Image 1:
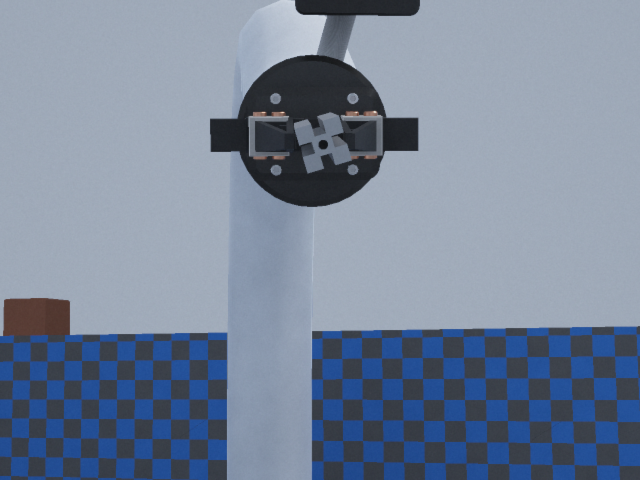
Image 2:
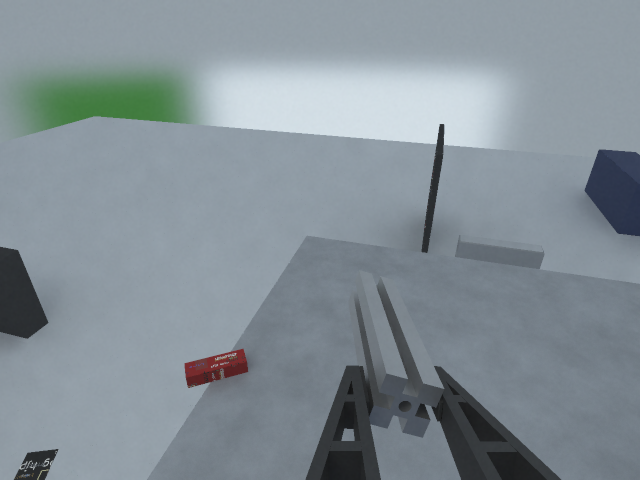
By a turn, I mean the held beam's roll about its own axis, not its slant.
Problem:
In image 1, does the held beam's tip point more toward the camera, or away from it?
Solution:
toward
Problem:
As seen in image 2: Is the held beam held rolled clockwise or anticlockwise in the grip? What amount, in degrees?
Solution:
16° clockwise
